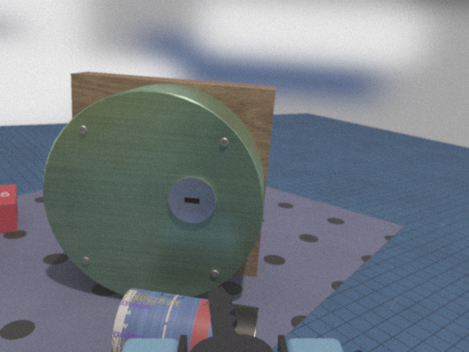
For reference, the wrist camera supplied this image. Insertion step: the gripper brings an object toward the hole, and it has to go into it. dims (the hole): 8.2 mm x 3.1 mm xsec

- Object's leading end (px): [218, 289]
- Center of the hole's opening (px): [191, 200]
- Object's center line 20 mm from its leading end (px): [224, 324]
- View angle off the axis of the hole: 21 deg
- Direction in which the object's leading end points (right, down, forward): [-0.12, -0.25, 0.96]
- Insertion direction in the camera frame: [0.07, -0.28, 0.96]
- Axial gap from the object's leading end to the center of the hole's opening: 84 mm
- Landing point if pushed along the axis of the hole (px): [234, 203]

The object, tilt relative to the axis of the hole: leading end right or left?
Left

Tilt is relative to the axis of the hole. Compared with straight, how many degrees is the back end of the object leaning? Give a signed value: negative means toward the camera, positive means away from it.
-5°

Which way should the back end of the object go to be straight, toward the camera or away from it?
Away from the camera, by 5°.

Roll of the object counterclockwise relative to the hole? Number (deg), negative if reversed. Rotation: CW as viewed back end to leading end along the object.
4
